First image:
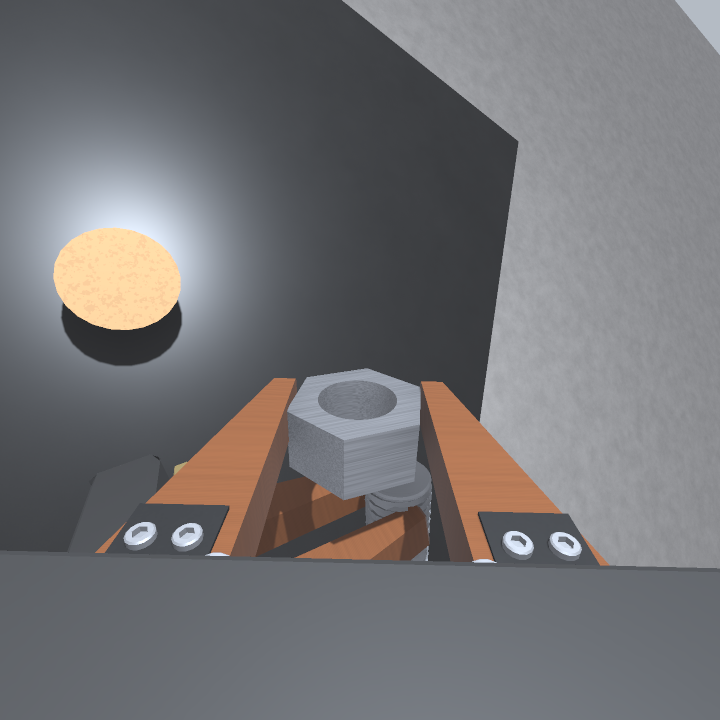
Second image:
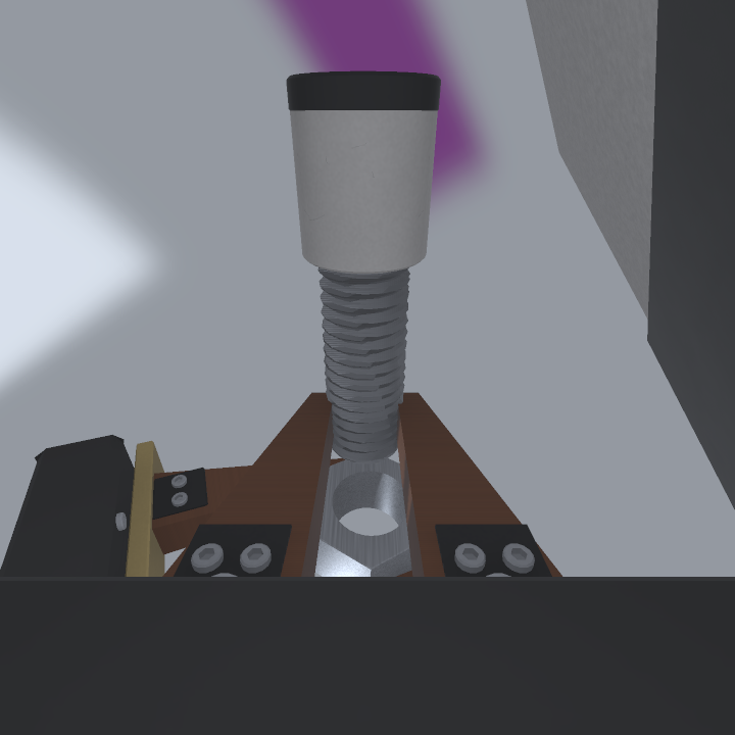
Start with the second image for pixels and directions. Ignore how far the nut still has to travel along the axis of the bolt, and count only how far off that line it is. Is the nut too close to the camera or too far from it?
Too close

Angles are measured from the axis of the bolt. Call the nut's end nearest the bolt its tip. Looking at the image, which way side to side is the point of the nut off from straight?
Right

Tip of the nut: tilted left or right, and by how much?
Right by 2°

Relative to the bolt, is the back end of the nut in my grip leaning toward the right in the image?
No

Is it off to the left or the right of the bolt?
right

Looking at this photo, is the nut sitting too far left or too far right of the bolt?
It's sitting too far right.

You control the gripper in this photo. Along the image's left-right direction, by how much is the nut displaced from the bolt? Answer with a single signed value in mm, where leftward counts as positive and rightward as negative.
-1.7 mm

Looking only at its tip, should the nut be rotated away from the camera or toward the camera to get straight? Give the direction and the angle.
Away from the camera, 2°

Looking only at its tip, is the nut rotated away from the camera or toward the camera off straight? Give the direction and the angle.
Toward the camera, 2°
